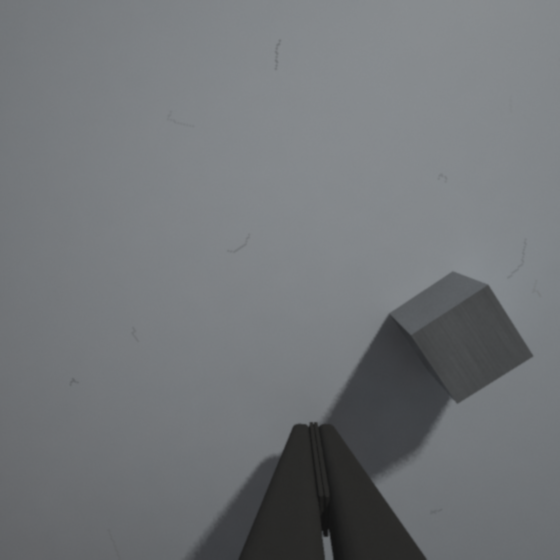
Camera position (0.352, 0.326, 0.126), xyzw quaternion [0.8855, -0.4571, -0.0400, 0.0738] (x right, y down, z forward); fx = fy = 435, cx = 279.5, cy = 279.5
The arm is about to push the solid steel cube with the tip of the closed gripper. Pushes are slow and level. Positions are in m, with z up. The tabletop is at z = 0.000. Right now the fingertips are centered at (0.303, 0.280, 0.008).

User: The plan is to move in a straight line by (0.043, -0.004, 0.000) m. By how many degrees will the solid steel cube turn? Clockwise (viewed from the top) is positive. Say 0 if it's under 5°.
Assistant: 24

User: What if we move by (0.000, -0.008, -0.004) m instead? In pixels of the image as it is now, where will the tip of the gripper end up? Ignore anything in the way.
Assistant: (333, 445)
